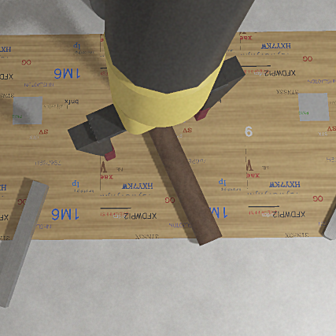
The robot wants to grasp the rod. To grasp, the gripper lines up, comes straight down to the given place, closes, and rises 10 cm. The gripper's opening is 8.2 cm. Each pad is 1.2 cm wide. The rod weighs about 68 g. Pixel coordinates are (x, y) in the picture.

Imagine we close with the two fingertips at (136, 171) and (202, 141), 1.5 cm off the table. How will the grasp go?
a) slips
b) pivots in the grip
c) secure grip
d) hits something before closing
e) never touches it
c
